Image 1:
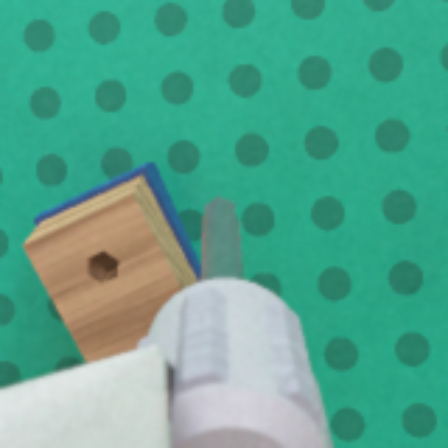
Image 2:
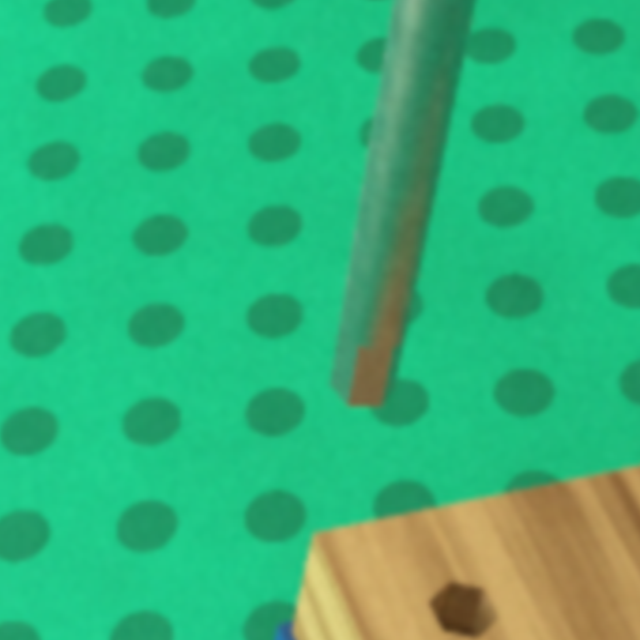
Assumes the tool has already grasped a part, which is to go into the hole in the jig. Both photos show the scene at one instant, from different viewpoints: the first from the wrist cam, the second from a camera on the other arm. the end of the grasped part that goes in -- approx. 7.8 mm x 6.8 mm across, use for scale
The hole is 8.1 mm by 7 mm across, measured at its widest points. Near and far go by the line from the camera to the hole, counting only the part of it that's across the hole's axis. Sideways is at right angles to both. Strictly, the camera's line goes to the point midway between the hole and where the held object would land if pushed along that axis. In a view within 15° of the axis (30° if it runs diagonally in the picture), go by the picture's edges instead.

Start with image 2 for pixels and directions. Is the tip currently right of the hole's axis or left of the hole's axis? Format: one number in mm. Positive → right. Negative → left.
-18.1
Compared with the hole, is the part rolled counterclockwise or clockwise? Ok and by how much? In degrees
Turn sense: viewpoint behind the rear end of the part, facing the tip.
13° counterclockwise
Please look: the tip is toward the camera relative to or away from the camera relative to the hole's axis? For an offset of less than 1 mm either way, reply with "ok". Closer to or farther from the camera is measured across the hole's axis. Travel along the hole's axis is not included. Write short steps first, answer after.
Image 2: tip at [361, 389], hole at [463, 609]
Image 1: tip at [220, 212], hole at [103, 267]
Let g be the gap along the axis, d the offset away from image 2's camera, and s the offset to the right in image 2
s ≈ -18.1 mm
In image 2 it looks 20.6 mm out along the axis: 0.61 g + 0.79 d + 0.06 s = 20.6
In image 1 it looks 17.8 mm across the axis (right is positive): 0.95 d + 0.32 s = 17.8
Solving: g = 3.4 mm, d = 24.8 mm
=> away
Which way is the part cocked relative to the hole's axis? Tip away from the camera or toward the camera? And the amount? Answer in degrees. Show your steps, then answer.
Tip at [361, 389]
30 mm back along its center line: [400, 184]
If it were straight, that would be at [406, 196]
The difference has a component of 10.8 px away from the camera
At about 6.23 px/mm, that's 10.8 / 6.23 = 1.7 mm
Its rear end leans asin(1.7 / 30) = 3° that way, so its tip points toward the camera
=> 3° toward
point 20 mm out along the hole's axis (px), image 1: [88, 296]
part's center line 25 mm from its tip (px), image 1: [221, 241]
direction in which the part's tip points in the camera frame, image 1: [-0.01, -0.22, 0.97]
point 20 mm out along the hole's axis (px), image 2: [503, 497]
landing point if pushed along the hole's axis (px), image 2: [357, 406]
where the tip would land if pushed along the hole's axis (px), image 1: [221, 208]
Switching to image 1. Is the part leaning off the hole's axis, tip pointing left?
yes
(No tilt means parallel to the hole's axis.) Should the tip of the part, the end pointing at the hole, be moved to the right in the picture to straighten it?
Yes
